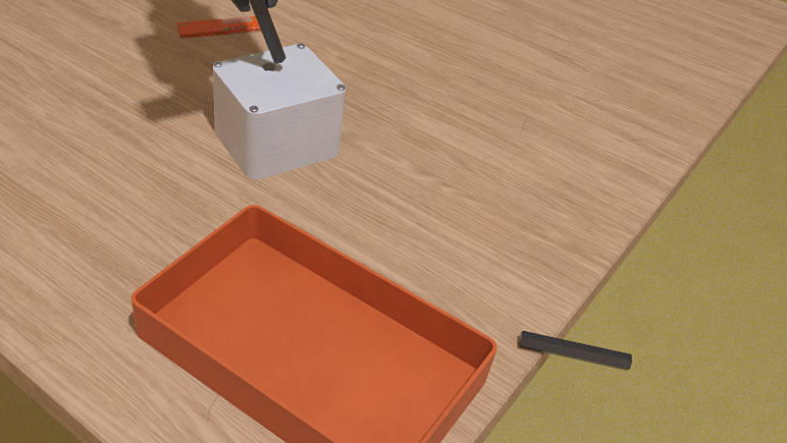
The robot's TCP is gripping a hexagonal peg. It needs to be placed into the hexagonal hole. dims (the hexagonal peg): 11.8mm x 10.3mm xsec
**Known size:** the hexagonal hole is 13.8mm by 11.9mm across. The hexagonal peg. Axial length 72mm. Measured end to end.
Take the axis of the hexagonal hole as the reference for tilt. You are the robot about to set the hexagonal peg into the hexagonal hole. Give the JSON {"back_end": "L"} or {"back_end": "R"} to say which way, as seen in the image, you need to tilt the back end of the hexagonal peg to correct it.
{"back_end": "R"}
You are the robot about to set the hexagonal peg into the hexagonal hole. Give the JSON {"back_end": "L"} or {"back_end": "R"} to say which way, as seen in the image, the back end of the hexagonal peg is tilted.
{"back_end": "L"}
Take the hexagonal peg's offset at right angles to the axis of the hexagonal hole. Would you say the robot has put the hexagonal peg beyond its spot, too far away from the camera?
No
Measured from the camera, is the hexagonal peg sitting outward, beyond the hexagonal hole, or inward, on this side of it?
Inward
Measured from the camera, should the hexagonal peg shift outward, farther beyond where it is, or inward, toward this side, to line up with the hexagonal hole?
Outward
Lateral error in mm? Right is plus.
8.0 mm
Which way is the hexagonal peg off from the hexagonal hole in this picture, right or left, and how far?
Right, 8.0 mm
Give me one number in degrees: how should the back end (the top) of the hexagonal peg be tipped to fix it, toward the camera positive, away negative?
-10°
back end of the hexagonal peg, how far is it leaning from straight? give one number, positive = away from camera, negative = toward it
-10°
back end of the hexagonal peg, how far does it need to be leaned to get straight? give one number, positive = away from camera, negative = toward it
+10°
